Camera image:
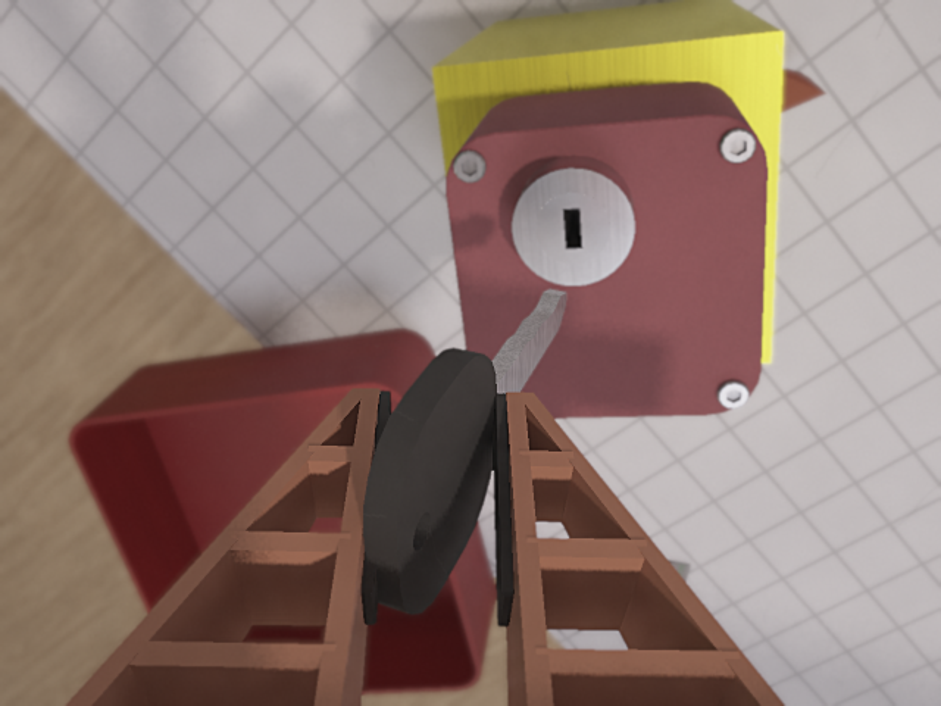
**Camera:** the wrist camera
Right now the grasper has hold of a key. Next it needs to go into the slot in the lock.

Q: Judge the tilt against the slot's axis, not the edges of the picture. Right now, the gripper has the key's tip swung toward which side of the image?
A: Right
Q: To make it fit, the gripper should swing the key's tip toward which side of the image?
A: Left
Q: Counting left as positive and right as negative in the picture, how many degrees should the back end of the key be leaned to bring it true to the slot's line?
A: -13°
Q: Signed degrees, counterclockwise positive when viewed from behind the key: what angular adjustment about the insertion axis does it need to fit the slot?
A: +8
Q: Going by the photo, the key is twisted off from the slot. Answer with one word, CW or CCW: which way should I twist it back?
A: CCW
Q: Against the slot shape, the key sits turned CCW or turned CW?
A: CW
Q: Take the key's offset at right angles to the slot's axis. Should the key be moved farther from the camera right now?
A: No
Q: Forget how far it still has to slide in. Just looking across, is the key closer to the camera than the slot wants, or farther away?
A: farther away
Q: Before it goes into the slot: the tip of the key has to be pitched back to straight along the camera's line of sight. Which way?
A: Away from the lens
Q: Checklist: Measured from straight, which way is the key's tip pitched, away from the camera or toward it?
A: The tip is pitched 9° toward the camera.
